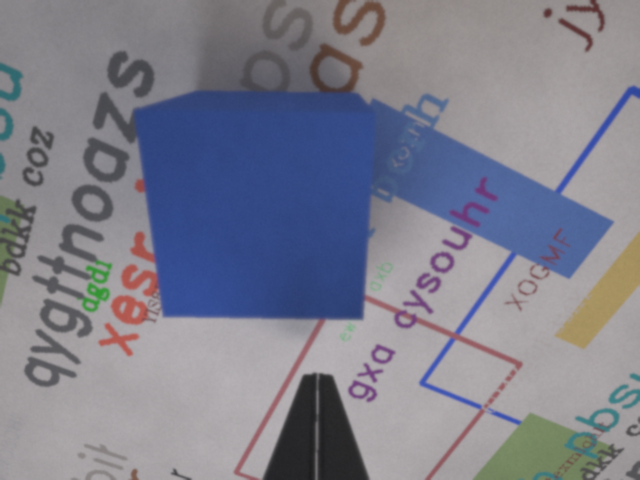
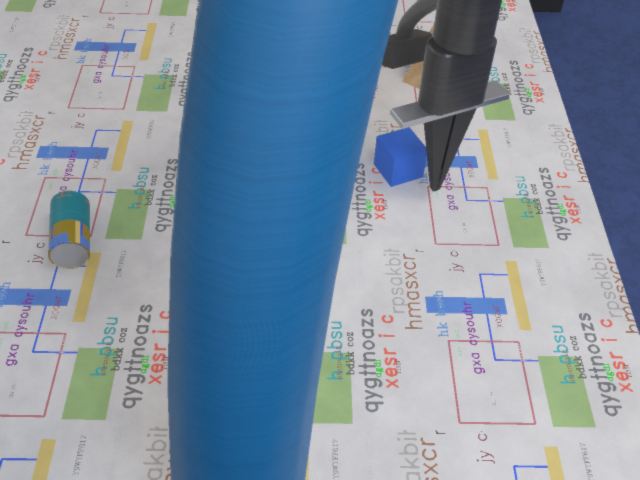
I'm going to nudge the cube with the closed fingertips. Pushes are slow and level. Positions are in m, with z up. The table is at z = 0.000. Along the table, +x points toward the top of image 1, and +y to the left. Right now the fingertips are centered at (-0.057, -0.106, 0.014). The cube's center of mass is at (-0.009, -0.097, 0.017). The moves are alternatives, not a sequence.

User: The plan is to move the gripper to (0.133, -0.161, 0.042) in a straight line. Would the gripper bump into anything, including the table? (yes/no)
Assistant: yes

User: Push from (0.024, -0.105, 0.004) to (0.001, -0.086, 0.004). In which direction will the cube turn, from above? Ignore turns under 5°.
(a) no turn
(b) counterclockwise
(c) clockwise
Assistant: b

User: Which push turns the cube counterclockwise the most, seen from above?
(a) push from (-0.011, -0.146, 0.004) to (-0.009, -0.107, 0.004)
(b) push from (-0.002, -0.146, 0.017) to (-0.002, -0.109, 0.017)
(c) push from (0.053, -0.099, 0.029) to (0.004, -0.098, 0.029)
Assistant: (b)

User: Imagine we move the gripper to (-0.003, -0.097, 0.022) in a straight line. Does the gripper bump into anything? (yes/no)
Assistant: yes

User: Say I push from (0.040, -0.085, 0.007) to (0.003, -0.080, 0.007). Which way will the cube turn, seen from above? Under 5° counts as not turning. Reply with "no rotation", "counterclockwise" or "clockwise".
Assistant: counterclockwise

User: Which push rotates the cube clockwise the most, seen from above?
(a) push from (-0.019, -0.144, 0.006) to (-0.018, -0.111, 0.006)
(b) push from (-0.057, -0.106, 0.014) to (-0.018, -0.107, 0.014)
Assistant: (a)

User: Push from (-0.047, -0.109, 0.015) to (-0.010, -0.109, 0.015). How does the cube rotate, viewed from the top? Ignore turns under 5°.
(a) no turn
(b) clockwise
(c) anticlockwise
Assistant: c

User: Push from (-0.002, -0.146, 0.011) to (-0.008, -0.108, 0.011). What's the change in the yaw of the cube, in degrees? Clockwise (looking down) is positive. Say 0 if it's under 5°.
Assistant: 0

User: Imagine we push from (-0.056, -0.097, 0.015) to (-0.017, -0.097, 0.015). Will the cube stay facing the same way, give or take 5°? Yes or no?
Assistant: Yes

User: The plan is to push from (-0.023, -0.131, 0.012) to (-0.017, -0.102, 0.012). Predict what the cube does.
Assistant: It slides, and turns clockwise by about 20° (seen from above).
